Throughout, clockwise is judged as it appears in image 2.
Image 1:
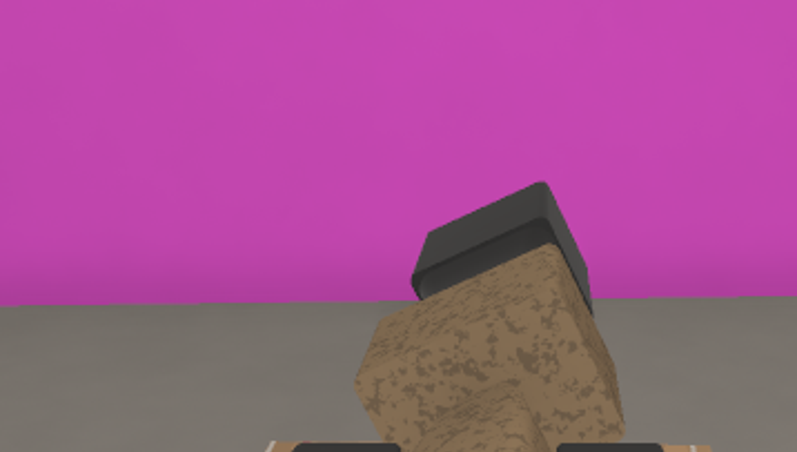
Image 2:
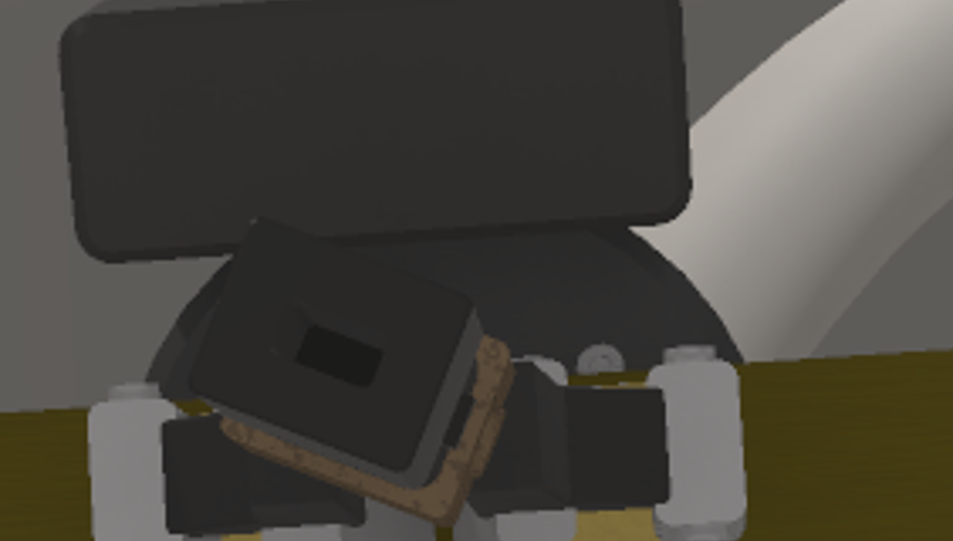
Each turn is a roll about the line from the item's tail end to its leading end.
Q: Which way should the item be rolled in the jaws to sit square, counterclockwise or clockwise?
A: counterclockwise
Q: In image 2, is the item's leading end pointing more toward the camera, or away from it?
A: toward
